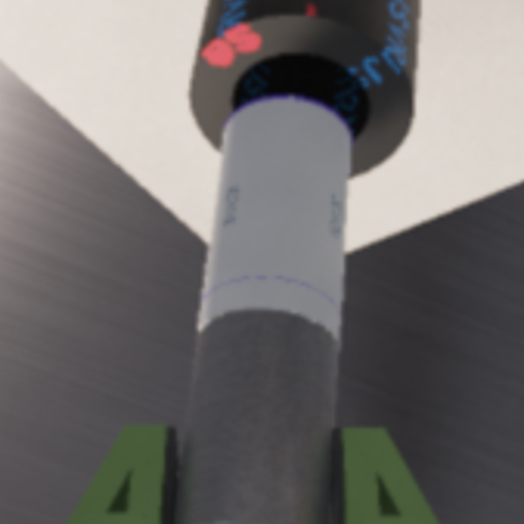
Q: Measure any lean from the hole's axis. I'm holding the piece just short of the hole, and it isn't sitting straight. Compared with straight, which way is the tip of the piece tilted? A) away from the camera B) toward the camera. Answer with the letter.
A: B
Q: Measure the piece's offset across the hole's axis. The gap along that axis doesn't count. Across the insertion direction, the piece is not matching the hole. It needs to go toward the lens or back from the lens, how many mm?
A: Toward the lens, 3.1 mm.
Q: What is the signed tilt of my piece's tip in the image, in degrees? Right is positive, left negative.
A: -2°
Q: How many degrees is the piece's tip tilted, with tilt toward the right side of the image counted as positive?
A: -2°
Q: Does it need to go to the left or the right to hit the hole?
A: right
